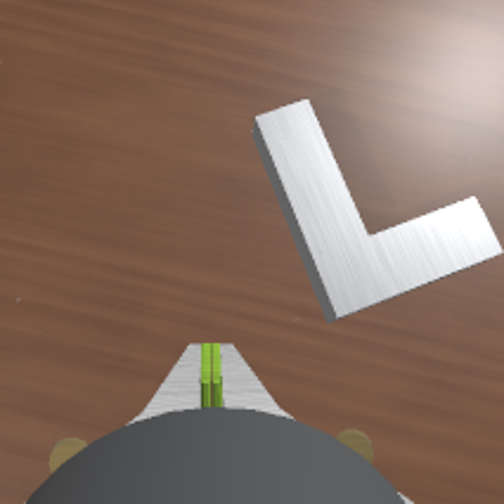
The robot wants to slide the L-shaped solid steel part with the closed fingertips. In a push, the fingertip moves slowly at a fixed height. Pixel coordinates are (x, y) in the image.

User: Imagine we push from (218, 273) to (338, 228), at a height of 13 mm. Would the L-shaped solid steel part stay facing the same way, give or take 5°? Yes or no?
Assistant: Yes
